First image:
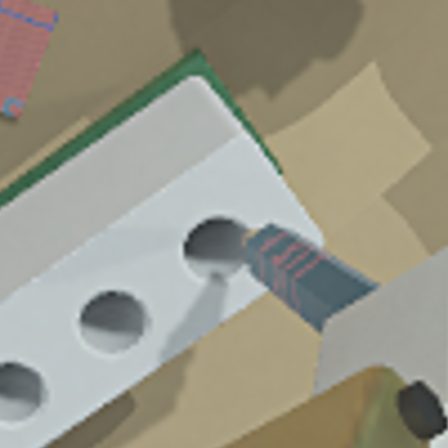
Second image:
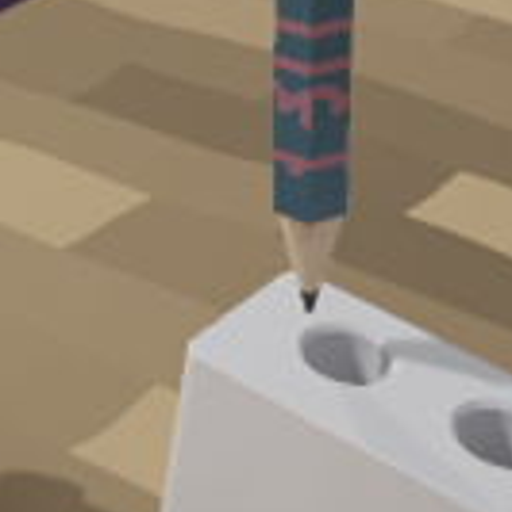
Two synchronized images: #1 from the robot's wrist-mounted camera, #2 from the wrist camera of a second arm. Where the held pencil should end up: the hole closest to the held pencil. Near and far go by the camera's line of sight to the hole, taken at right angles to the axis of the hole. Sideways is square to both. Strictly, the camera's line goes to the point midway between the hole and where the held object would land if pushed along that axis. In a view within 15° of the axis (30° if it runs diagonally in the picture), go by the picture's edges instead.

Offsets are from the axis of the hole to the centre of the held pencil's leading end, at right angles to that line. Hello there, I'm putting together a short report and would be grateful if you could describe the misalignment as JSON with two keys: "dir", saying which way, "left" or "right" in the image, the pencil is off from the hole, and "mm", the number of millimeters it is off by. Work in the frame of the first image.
{"dir": "right", "mm": 6.2}

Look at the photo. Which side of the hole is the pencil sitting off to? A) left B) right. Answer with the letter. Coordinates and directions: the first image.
B

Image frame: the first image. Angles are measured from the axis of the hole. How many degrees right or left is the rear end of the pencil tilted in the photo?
6° right.

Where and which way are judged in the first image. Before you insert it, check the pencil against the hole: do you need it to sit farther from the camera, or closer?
Farther

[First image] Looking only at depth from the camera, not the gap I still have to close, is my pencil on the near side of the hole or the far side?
It's on the near side.

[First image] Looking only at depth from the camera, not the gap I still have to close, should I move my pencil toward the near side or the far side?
Toward the far side.

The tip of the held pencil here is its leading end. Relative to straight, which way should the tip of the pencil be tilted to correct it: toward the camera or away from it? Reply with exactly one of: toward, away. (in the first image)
toward

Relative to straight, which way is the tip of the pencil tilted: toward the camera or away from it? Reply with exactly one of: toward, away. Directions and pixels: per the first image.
away

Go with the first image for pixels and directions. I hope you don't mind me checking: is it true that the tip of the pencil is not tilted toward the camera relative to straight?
Yes
